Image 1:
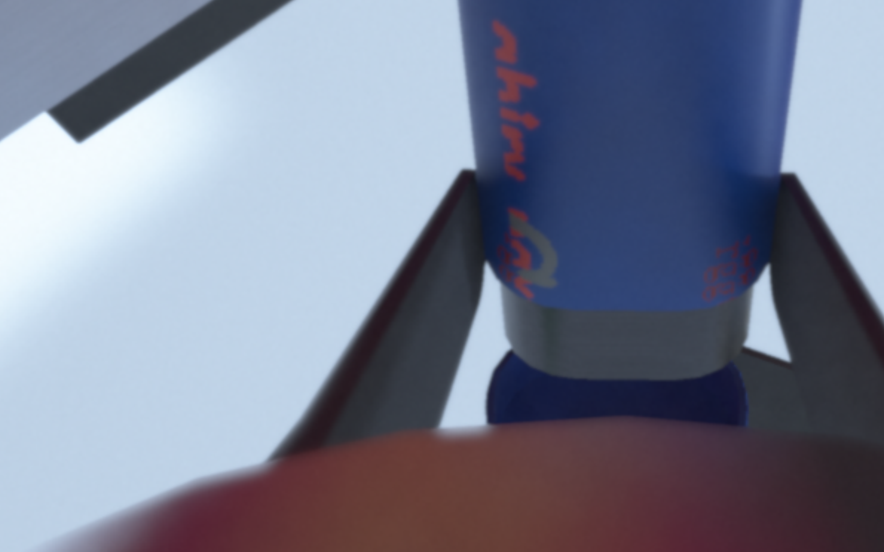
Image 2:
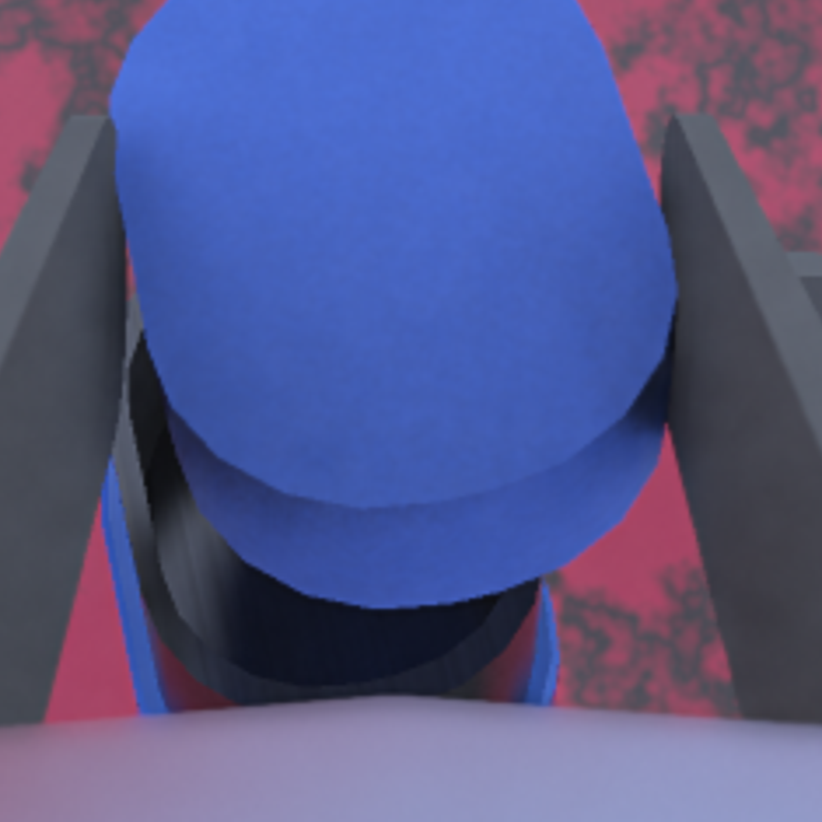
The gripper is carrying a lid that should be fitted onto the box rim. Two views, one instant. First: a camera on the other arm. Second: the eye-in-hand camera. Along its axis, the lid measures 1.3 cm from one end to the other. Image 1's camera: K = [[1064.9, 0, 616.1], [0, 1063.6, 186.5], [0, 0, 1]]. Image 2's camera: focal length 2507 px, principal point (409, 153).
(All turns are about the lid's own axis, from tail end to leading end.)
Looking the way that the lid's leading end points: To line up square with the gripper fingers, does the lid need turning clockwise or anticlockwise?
clockwise
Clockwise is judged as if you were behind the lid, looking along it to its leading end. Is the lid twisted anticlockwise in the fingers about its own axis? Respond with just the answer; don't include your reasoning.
yes
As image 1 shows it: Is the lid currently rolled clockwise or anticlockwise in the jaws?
clockwise
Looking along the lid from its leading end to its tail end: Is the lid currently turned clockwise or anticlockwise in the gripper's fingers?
clockwise
